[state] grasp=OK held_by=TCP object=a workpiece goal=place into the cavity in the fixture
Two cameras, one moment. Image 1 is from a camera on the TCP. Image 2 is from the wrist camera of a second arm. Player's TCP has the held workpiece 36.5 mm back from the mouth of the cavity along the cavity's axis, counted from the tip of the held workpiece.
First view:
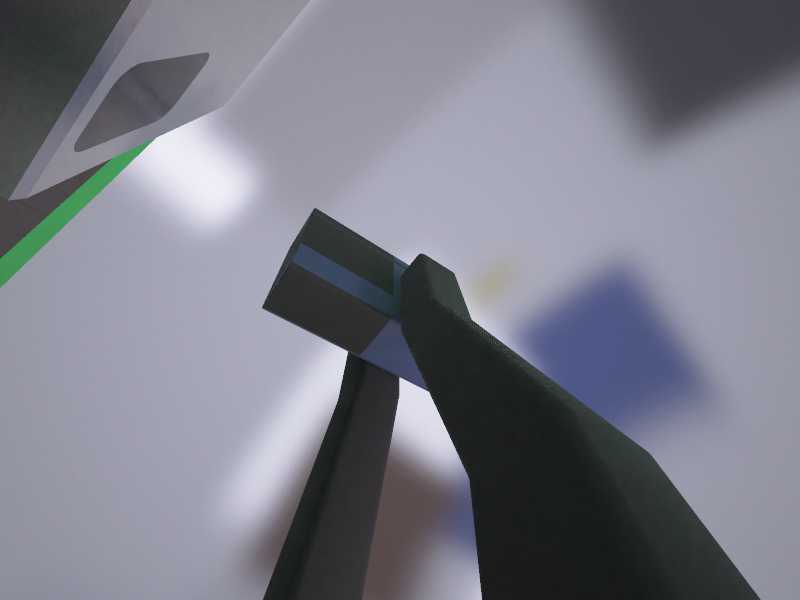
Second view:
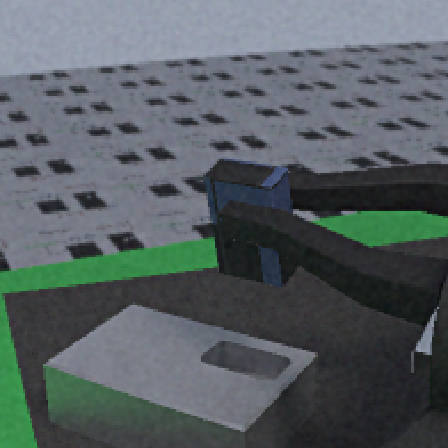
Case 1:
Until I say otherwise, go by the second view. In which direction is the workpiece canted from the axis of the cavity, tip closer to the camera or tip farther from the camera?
farther
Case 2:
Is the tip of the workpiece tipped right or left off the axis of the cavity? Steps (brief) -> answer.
Tip at x=258, y=269
30 mm back along its center line: x=249, y=199
If it were straight, that would be at x=260, y=191
The difference has a component of 11.0 px left
At about 2.91 px/mm, that's 11.0 / 2.91 = 3.8 mm
Its back end leans asin(3.8 / 30) = 7° that way, so its tip points right
Answer: right
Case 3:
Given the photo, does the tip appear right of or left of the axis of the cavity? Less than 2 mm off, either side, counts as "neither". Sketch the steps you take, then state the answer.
Tip at x=258, y=269, cavity at x=245, y=360
Gap along the axis ≈ 36.5 mm
Pushed straight in, it lands at x=256, y=357
Its miss has a component of 10.8 px right
Scale that way ≈ 2.67 px/mm
Offset = 10.8 / 2.67 = 4.0 mm
Answer: right
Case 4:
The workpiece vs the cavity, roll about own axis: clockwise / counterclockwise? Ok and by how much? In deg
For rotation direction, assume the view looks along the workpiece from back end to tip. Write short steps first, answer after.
Across its tip, its midline runs from x=226, y=263 to x=291, y=276
Matched to the cavity, that would run from x=226, y=263 to x=291, y=276
So it's rolled about 0°
Answer: 0°
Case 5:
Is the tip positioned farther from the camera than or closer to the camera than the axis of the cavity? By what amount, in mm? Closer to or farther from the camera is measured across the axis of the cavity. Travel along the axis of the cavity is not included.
farther, 2.1 mm
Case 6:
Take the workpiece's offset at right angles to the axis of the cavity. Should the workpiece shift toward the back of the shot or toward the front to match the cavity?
Toward the front
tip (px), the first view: x=290, y=253
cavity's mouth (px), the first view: x=149, y=97
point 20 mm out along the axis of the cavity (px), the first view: x=241, y=180
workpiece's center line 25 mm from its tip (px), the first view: x=387, y=308
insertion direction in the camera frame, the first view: [-0.66, -0.63, -0.41]
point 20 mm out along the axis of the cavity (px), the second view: x=246, y=313
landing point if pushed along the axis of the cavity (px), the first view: x=131, y=115
